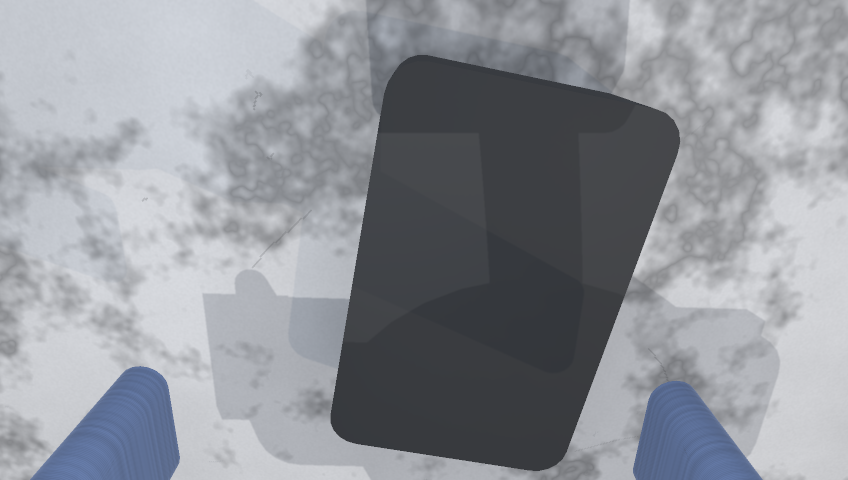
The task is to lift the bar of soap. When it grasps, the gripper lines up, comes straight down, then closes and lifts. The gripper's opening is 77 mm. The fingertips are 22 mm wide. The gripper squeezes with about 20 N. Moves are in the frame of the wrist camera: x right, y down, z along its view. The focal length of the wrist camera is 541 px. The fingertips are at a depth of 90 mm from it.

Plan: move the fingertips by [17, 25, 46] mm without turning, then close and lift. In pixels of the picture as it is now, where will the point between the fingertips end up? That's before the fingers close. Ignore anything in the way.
[482, 462]

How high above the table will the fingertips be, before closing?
14 mm

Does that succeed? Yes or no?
No

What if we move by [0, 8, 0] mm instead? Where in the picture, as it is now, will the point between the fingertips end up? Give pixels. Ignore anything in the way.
[409, 470]

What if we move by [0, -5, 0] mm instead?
[409, 397]
